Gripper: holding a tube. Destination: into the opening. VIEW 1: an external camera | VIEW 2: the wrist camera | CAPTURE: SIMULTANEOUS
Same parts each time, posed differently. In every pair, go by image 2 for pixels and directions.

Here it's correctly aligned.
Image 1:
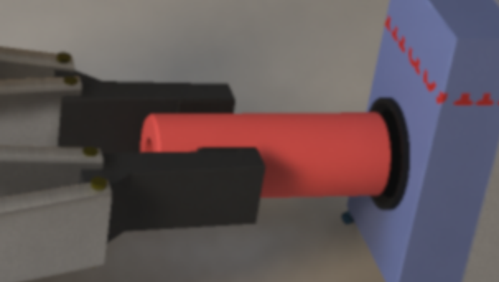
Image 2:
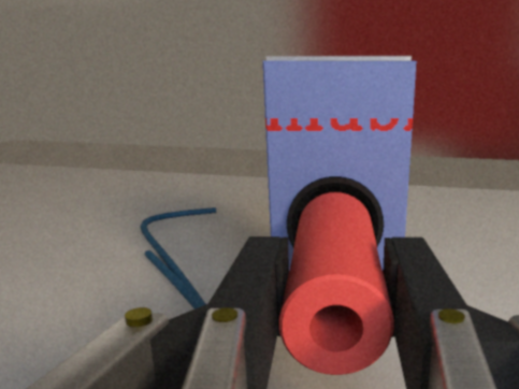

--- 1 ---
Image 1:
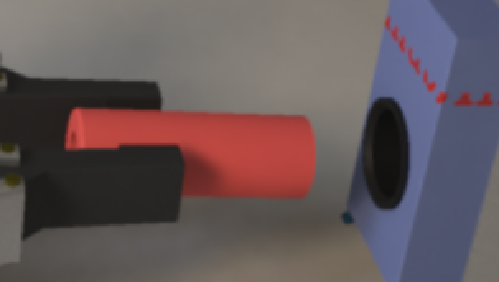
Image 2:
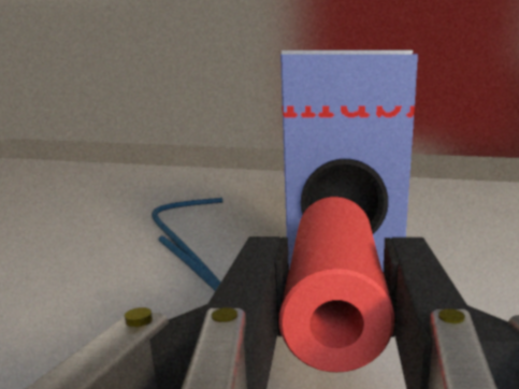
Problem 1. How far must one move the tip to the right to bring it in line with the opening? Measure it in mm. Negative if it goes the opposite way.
4.8
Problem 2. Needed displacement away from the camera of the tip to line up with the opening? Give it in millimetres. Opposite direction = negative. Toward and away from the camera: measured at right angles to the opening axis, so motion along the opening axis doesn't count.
-3.3

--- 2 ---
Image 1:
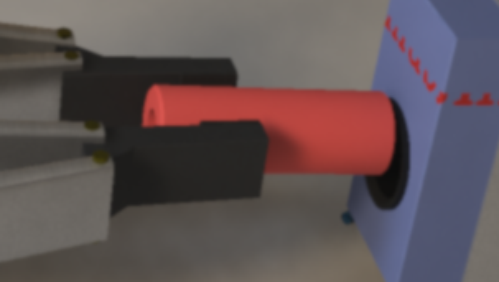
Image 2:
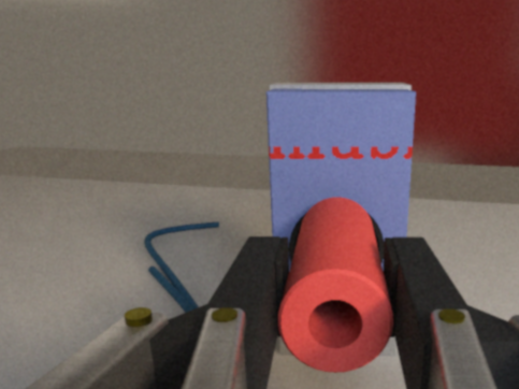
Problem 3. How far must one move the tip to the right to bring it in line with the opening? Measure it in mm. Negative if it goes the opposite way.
-0.2
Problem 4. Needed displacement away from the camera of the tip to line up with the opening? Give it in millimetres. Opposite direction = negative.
7.8
